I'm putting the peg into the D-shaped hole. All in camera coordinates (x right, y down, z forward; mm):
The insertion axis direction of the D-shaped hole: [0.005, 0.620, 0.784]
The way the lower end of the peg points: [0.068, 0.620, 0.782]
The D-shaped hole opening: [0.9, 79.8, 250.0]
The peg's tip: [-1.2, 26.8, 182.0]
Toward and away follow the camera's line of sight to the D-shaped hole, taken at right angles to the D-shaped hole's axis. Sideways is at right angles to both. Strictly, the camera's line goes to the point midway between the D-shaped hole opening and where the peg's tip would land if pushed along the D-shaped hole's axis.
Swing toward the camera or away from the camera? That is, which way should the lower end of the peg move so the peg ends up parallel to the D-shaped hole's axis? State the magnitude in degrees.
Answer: 0 deg
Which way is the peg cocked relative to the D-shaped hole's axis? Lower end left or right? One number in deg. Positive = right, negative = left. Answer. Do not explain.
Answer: +4
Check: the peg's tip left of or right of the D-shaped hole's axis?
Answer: left
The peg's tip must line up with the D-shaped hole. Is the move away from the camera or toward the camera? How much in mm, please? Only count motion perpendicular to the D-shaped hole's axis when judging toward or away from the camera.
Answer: 0.6 mm away
